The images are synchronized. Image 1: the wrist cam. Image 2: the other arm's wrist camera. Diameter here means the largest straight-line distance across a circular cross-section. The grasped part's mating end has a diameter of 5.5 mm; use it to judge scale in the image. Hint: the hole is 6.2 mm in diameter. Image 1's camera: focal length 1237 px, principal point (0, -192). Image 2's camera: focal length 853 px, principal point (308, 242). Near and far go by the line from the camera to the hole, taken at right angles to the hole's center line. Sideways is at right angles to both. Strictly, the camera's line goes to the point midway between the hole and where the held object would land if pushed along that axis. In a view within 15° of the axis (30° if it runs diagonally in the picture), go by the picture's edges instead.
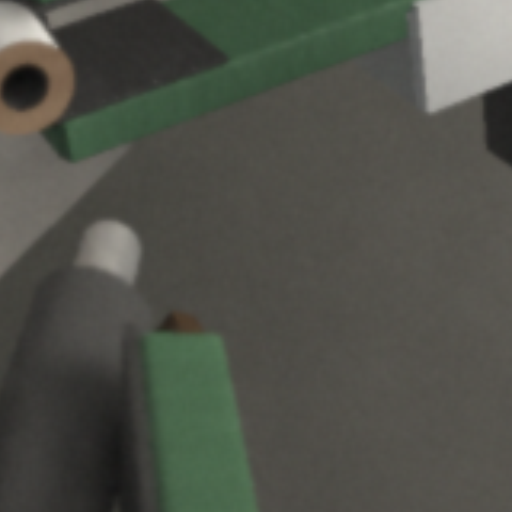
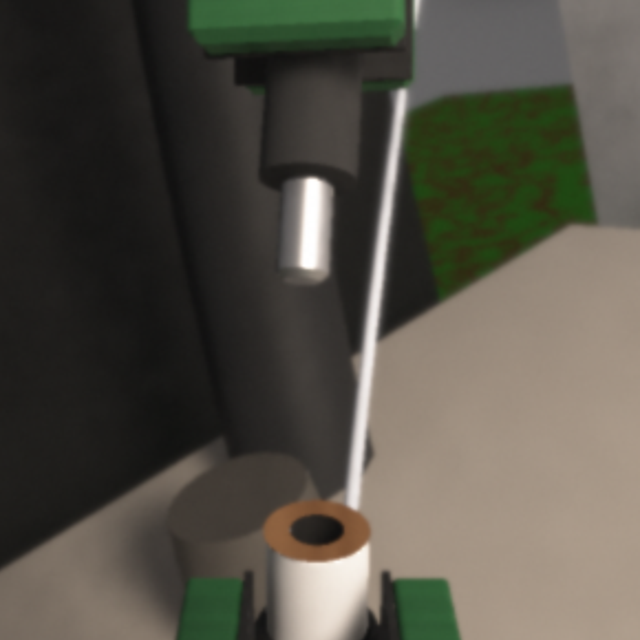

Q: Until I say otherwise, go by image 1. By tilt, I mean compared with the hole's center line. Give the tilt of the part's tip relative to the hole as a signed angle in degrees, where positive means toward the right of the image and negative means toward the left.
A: +27°
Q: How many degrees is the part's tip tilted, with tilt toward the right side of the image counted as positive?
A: 27°
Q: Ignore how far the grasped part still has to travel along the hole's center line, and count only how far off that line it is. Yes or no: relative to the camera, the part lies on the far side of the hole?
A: Yes
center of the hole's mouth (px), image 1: (24, 87)
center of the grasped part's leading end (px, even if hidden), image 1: (112, 241)
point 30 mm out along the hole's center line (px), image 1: (116, 232)
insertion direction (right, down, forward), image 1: [-0.27, -0.24, 0.93]
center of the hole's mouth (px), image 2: (317, 529)
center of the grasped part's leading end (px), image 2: (301, 280)
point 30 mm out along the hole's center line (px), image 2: (317, 271)
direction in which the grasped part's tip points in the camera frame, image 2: [-0.06, 0.96, -0.27]
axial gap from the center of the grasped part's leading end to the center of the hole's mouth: 28.9 mm
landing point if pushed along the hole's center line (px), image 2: (302, 528)
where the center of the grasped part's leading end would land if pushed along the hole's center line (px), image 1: (25, 100)
